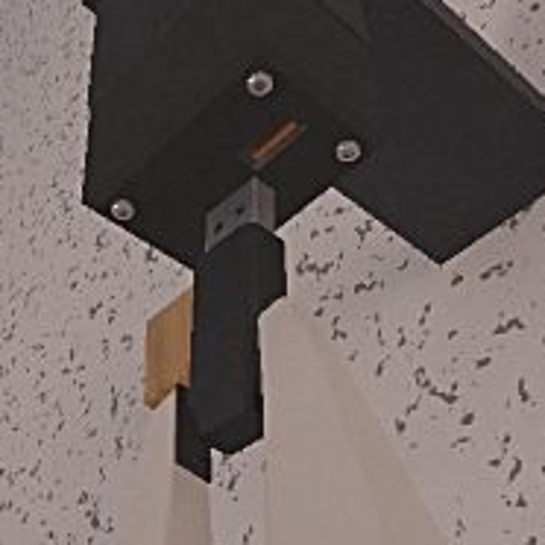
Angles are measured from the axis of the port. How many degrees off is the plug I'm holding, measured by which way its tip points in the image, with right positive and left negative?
3°

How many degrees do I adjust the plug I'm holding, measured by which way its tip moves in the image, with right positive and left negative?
-3°

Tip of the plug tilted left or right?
Right

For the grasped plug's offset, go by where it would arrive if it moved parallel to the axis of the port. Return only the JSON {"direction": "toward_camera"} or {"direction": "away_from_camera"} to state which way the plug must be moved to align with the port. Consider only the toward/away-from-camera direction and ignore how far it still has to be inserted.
{"direction": "toward_camera"}

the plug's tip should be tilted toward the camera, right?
no

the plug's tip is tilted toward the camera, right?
yes

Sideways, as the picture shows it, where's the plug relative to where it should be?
Too far left
